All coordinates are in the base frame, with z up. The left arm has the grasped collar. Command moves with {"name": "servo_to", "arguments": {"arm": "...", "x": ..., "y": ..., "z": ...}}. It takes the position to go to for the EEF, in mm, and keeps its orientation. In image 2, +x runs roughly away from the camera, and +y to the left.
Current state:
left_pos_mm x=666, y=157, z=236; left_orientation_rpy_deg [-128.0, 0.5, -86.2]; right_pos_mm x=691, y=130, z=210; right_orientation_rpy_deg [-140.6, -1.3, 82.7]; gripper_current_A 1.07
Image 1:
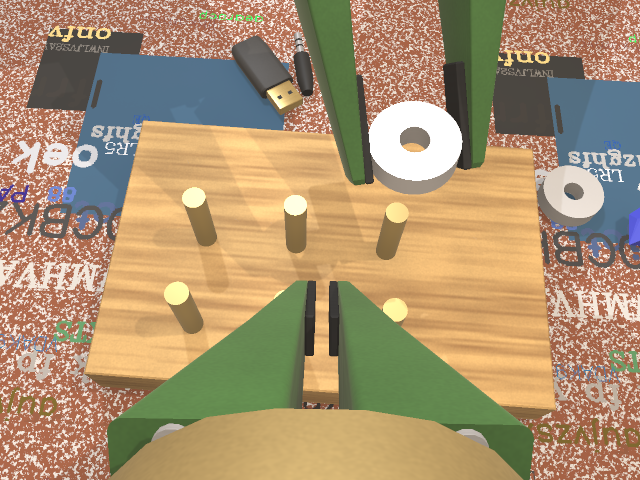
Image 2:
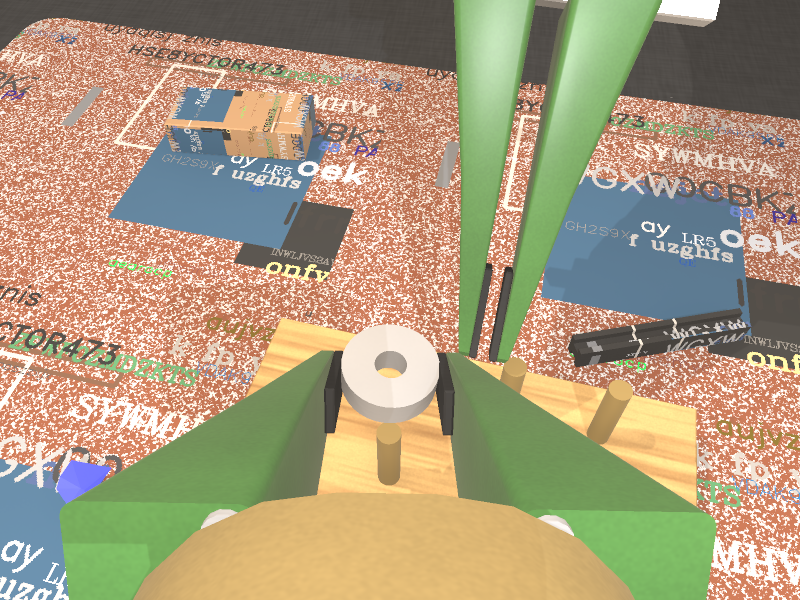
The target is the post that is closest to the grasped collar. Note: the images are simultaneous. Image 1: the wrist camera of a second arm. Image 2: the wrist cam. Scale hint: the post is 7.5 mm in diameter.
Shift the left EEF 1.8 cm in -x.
{"name": "servo_to", "arguments": {"arm": "left", "x": 648, "y": 157, "z": 236}}

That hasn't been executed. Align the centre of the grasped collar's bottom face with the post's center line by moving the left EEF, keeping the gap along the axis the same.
{"name": "servo_to", "arguments": {"arm": "left", "x": 667, "y": 157, "z": 236}}
